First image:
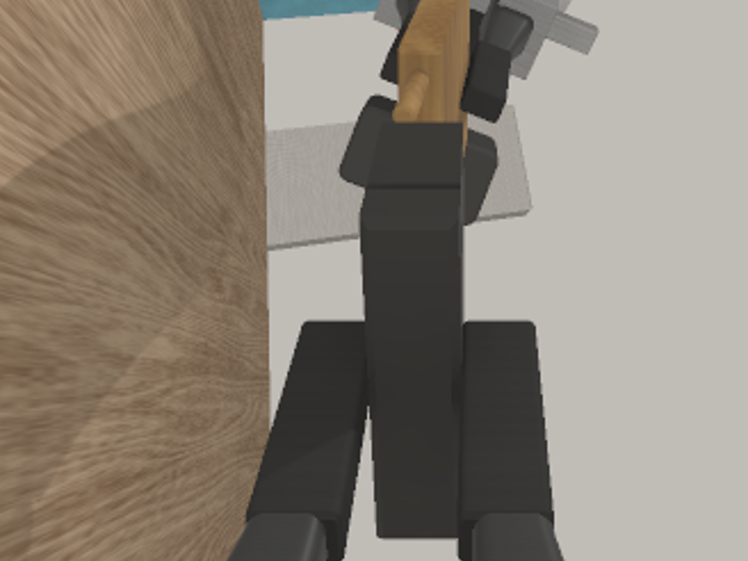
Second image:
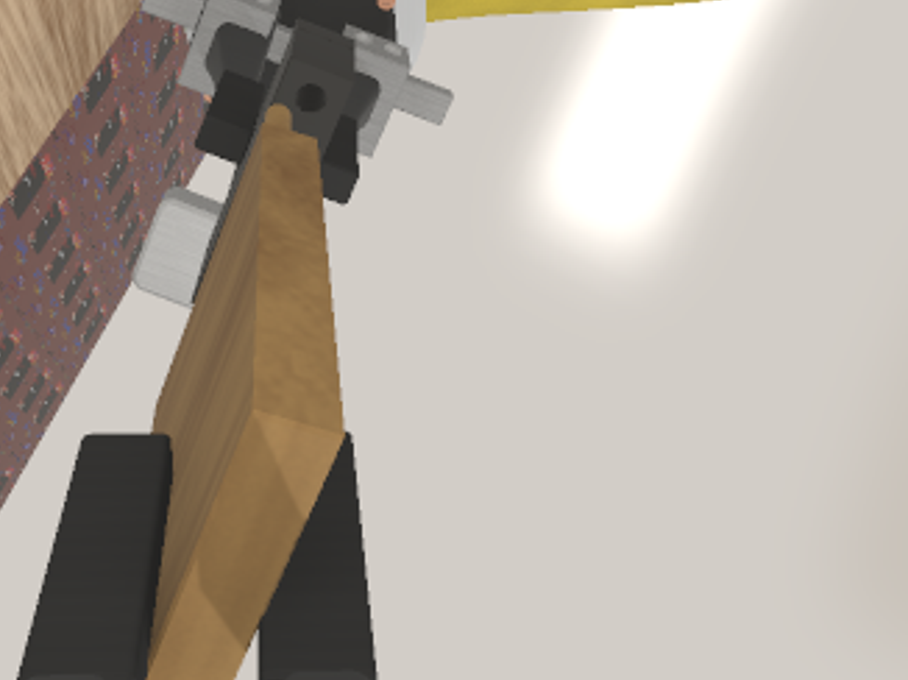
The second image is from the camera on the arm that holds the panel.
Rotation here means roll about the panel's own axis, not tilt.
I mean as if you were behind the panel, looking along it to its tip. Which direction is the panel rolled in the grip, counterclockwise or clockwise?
Clockwise
